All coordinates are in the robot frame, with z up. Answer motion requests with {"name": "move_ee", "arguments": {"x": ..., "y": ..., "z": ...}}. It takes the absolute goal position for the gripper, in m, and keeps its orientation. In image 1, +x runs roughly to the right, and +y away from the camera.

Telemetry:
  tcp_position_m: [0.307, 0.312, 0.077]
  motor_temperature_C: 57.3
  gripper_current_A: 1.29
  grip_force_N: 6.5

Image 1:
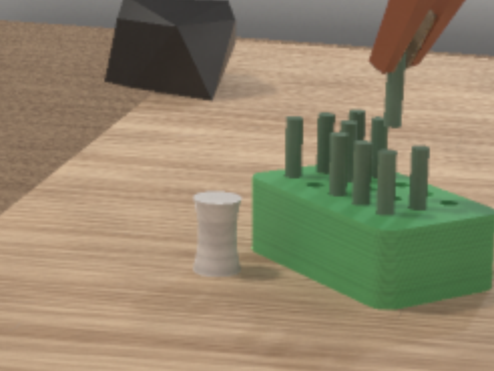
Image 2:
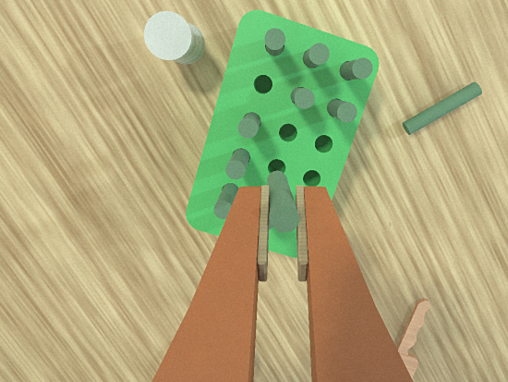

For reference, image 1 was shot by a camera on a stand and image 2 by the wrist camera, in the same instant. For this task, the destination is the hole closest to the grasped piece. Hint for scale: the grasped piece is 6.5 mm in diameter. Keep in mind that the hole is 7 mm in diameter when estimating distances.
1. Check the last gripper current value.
1.29 A
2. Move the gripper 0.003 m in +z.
{"name": "move_ee", "arguments": {"x": 0.307, "y": 0.312, "z": 0.080}}
